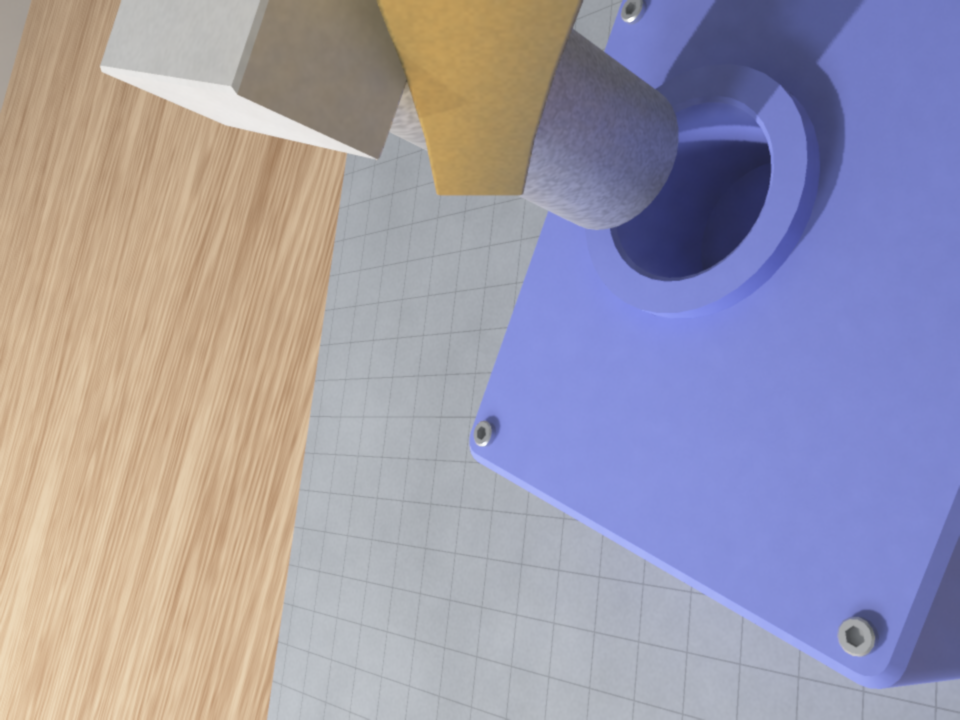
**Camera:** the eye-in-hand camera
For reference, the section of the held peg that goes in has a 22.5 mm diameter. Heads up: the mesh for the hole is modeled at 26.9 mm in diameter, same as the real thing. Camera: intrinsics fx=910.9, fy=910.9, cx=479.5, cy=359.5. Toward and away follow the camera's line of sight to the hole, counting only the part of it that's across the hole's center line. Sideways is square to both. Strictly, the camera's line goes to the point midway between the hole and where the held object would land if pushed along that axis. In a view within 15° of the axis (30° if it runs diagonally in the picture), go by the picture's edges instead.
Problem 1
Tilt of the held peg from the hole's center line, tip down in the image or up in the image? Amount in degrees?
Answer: 1° down
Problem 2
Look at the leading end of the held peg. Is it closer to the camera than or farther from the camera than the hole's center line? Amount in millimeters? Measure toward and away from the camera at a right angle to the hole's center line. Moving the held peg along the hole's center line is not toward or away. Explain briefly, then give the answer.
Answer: Tip at (613, 157), hole at (684, 188)
Gap along the axis ≈ 7.6 mm
Pushed straight in, it lands at (643, 173)
Its miss has a component of 43.4 px farther from the camera
Scale that way ≈ 4.98 px/mm
Offset = 43.4 / 4.98 = 8.7 mm
Final answer: 8.7 mm farther
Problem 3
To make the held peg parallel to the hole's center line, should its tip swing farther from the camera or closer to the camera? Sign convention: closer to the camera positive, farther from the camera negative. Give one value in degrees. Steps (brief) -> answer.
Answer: Tip at (613, 157)
30 mm back along its center line: (473, 72)
If it were straight, that would be at (467, 76)
The difference has a component of 3.4 px closer to the camera
At about 4.63 px/mm, that's 3.4 / 4.63 = 0.7 mm
Its rear end leans asin(0.7 / 30) = 1° that way, so its tip points farther from the camera
Final answer: 1
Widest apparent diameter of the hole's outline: 188 px
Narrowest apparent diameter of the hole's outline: 139 px
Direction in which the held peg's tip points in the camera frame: [0.69, 0.20, 0.70]
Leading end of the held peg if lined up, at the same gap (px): (655, 171)
